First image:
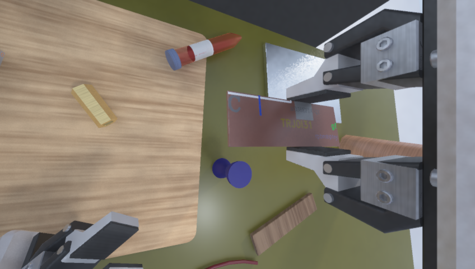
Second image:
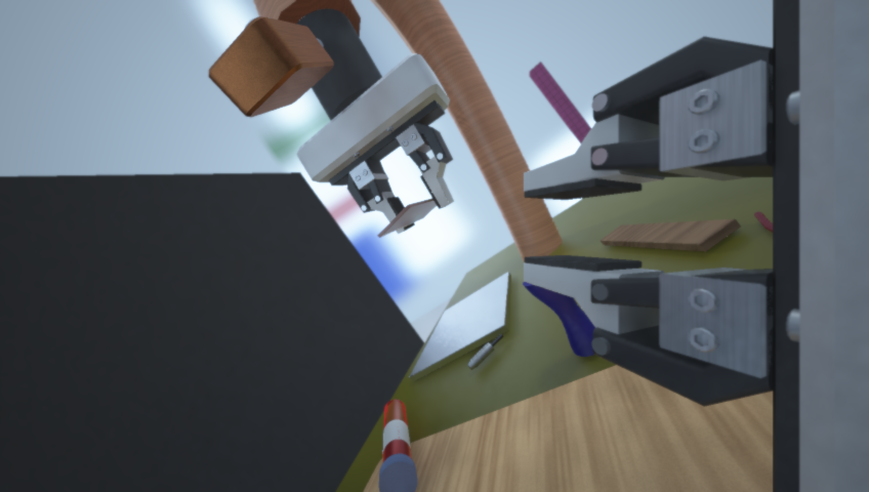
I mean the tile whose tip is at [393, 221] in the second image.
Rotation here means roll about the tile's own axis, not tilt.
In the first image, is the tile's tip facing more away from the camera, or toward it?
toward

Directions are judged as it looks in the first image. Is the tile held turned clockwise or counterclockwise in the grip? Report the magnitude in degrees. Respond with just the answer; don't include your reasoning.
counterclockwise, 11°
